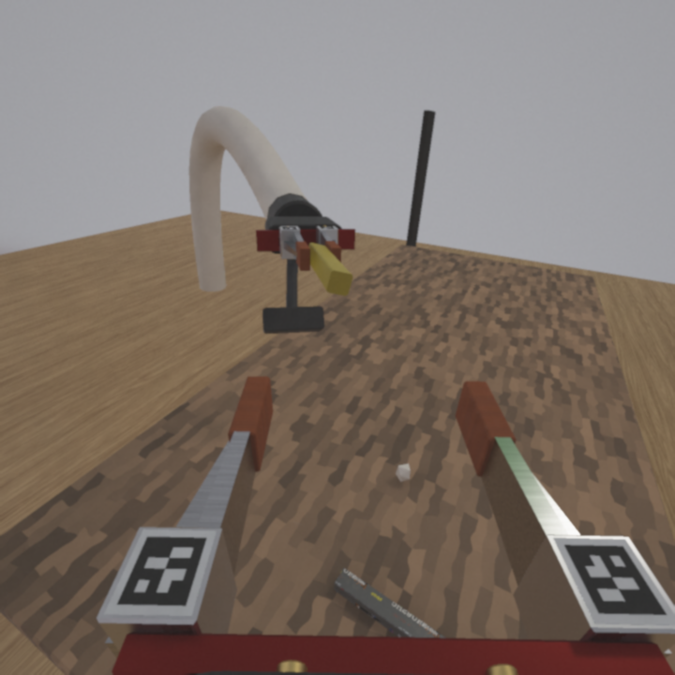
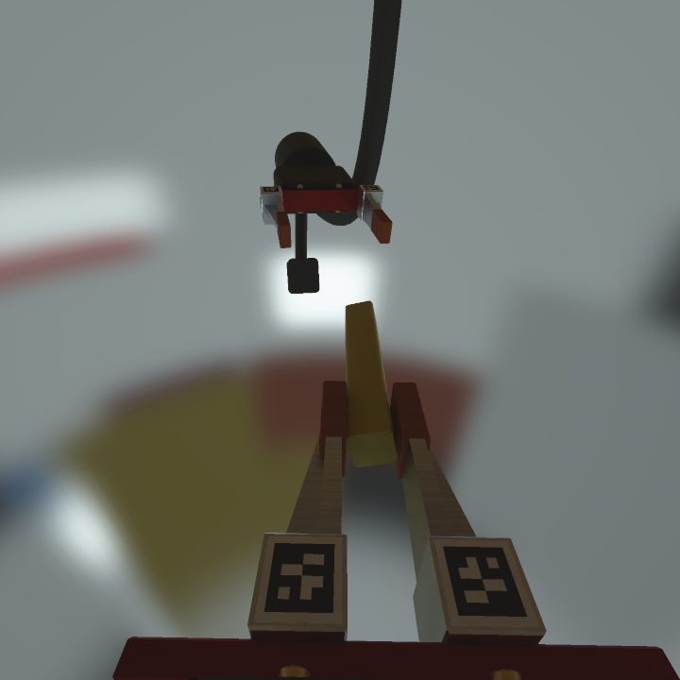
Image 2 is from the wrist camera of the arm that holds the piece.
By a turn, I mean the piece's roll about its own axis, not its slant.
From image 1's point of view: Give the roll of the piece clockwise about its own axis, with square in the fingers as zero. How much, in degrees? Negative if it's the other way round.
14

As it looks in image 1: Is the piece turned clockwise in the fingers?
yes

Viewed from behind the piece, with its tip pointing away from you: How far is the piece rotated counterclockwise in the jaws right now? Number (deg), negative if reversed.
14

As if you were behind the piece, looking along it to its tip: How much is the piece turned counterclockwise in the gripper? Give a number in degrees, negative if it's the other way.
14
